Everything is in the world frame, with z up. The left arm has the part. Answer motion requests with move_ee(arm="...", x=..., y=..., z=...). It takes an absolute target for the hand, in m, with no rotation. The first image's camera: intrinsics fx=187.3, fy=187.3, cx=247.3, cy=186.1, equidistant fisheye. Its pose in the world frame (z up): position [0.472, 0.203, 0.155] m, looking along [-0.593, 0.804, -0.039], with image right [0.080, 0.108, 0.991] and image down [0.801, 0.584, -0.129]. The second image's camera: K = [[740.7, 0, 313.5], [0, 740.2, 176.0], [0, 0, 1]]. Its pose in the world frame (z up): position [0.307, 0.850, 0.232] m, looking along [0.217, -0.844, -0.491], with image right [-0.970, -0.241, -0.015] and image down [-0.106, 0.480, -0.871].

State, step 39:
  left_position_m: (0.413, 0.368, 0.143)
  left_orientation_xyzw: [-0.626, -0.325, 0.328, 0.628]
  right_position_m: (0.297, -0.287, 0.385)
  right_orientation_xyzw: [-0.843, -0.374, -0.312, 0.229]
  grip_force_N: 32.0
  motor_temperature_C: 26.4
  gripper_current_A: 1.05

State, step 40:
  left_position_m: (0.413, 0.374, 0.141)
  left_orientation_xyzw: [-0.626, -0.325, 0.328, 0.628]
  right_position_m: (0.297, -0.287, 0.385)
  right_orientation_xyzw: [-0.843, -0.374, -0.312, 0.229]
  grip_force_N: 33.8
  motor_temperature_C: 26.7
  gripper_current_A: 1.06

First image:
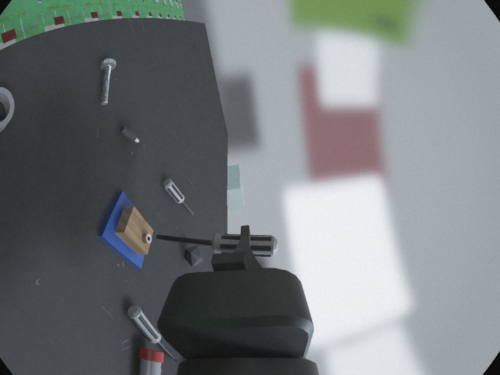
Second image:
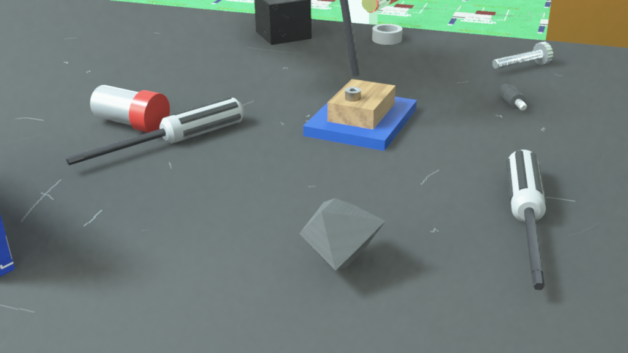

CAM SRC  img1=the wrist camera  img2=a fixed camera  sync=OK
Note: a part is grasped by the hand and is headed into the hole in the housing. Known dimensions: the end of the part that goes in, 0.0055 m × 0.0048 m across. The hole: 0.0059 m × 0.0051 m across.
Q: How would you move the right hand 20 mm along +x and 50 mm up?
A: move_ee(arm="right", x=0.317, y=-0.287, z=0.435)
